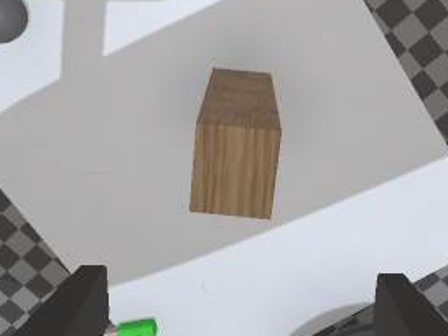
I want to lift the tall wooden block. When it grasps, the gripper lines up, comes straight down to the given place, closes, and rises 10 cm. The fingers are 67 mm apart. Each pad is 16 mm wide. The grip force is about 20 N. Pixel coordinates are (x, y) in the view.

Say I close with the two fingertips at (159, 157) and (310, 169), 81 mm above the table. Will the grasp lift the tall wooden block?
Yes
